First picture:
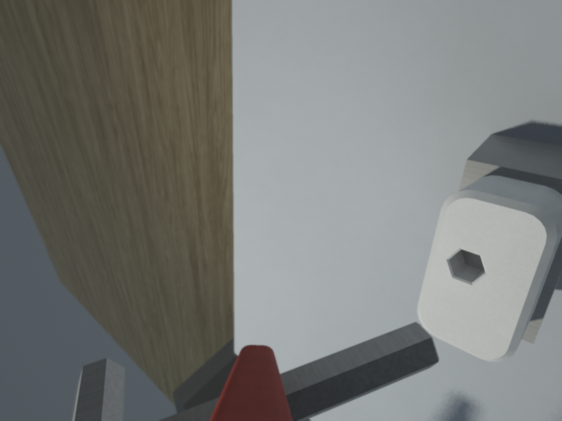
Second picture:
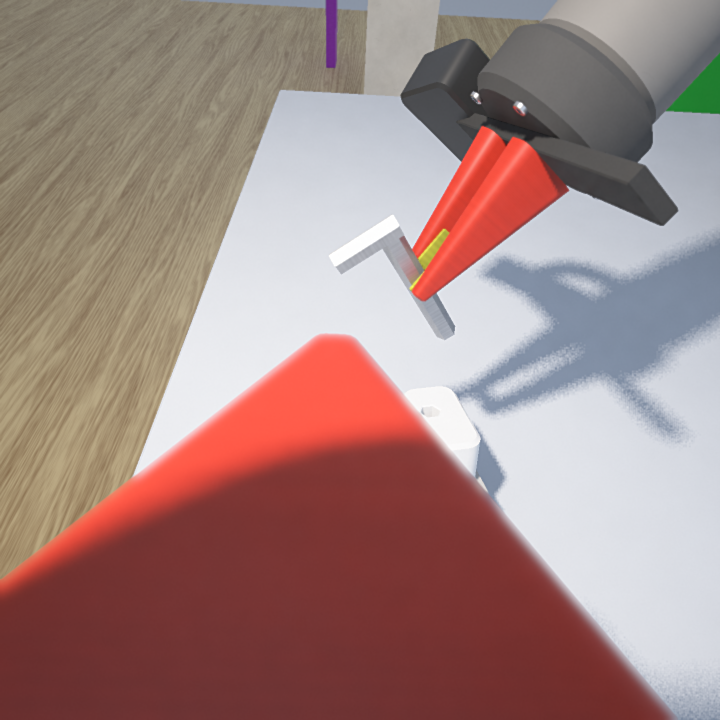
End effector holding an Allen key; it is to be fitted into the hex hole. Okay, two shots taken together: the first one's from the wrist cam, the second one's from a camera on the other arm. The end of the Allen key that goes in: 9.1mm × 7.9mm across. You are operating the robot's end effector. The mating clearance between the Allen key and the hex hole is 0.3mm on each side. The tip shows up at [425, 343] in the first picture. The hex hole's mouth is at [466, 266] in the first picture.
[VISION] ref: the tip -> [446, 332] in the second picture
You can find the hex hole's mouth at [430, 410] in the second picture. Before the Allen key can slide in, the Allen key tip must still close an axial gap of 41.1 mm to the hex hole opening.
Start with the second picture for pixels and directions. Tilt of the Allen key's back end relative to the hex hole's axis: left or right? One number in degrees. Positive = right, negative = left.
-23

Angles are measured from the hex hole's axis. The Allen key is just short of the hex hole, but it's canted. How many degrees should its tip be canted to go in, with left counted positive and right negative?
+23°

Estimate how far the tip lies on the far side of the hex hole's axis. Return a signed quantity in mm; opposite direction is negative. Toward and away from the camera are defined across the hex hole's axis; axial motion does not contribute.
2

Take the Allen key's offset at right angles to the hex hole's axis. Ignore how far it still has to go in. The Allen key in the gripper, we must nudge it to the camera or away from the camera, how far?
To the camera, 2 mm.

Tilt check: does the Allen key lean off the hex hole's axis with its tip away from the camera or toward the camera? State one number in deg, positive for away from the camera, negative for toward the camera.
26

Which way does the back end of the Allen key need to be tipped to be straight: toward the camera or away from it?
The back end needs to be tipped away from the camera.
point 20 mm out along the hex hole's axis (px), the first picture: [440, 293]
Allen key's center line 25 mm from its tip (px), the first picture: [305, 391]
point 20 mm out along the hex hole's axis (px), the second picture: [433, 374]
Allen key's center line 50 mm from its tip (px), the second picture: [400, 253]
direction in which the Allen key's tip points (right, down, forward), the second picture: [0.45, 0.54, 0.71]
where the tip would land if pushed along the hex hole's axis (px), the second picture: [439, 409]
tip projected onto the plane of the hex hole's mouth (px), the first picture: [484, 272]
